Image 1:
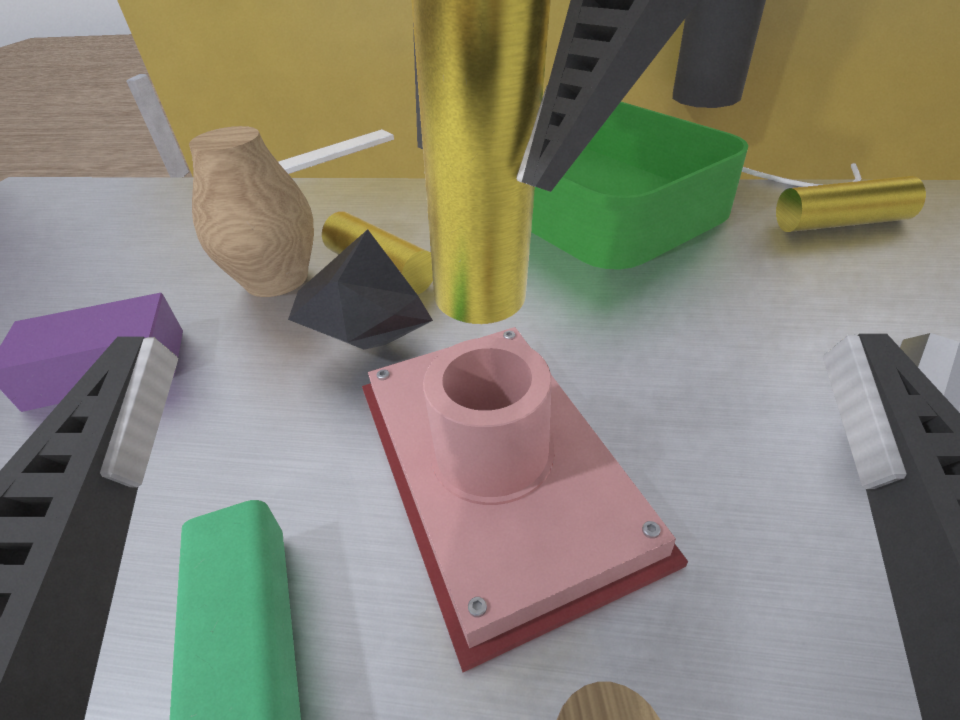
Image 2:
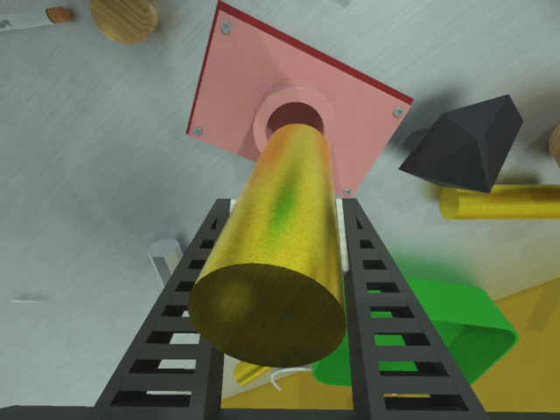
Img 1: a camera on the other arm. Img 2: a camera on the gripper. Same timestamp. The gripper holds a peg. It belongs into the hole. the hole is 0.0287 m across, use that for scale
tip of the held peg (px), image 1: [479, 292]
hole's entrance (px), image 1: [487, 377]
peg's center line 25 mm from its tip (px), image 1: [480, 213]
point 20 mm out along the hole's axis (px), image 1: [483, 328]
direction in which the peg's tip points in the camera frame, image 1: [-0.01, 0.69, 0.73]
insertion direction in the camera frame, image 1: [0.05, 0.74, 0.66]
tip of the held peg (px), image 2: [296, 156]
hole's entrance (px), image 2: [294, 132]
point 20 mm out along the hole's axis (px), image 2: [296, 146]
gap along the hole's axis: 33.2 mm
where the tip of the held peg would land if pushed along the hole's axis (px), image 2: [294, 131]
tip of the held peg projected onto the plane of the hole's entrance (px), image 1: [486, 378]
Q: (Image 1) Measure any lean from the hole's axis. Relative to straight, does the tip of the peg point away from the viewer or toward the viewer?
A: away
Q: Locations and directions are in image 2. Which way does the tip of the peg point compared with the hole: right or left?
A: Right
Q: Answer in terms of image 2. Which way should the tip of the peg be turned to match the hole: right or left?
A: Left
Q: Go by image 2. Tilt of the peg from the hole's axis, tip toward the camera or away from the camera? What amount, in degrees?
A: 1.6° away
